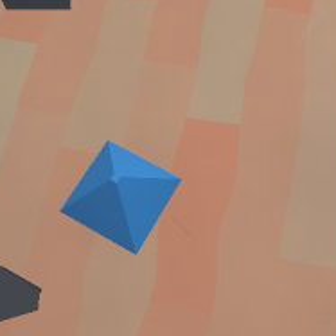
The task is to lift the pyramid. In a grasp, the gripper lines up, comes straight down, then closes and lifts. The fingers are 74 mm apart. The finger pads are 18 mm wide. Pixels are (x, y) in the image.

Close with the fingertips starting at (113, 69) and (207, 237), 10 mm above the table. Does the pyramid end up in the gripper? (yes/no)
no
